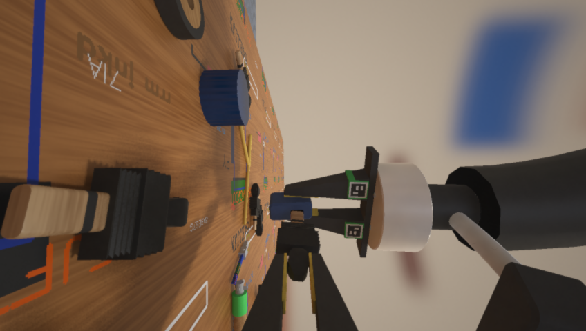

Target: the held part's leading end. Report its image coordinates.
(297, 213)
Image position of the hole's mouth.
(296, 212)
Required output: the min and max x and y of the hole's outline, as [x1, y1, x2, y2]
[290, 210, 303, 214]
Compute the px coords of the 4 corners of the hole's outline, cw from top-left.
(290, 210), (303, 210), (303, 214), (290, 214)
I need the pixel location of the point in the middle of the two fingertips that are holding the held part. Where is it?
(297, 259)
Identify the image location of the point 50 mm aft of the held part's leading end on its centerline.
(298, 256)
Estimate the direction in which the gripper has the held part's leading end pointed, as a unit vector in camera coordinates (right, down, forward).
[0.01, -0.37, 0.93]
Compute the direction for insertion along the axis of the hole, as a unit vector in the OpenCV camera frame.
[-0.04, -0.37, 0.93]
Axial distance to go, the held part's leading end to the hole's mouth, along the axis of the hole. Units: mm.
4 mm
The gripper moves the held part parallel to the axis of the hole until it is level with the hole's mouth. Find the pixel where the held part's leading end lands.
(296, 210)
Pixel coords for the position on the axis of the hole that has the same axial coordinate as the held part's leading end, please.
(297, 214)
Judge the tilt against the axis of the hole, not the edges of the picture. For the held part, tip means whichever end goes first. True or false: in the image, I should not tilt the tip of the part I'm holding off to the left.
False
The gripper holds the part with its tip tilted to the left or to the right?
The tip is tilted to the right.
